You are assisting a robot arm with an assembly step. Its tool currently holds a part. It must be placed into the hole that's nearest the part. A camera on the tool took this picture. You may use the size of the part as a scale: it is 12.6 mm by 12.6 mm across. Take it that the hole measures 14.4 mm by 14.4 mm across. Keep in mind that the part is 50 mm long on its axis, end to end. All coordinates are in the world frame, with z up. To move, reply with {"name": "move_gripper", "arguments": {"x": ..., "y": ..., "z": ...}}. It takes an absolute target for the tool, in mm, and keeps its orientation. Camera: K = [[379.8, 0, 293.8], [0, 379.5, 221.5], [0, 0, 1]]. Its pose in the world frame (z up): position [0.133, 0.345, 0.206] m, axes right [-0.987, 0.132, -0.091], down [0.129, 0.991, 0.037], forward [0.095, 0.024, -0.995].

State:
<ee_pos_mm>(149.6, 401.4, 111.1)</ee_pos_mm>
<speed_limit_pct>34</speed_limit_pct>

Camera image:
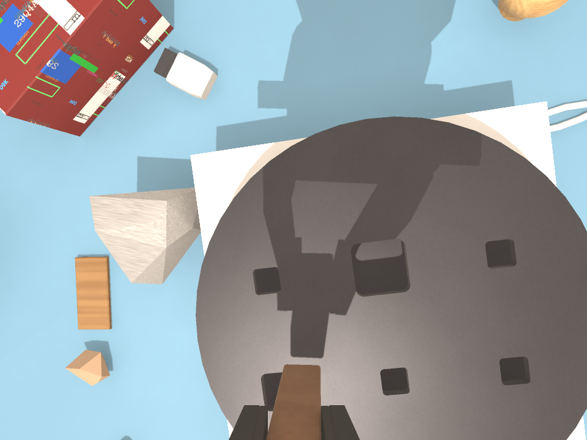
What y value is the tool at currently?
401.4
